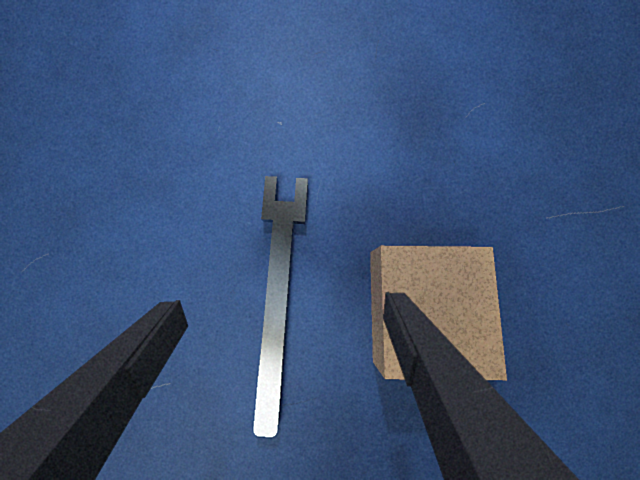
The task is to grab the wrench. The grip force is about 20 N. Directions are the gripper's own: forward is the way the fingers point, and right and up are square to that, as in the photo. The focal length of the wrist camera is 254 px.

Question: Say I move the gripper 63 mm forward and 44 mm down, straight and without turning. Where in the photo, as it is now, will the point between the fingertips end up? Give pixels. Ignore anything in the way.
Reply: [297, 299]

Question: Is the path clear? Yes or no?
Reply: No

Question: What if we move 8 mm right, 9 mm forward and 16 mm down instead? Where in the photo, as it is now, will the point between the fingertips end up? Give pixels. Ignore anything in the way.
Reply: [303, 320]

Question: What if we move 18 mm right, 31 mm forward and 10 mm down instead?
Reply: [321, 286]

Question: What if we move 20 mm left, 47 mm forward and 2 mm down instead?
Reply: [260, 262]

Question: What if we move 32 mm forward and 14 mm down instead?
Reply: [292, 291]

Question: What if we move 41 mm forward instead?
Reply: [291, 263]

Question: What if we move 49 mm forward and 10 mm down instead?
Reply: [293, 271]
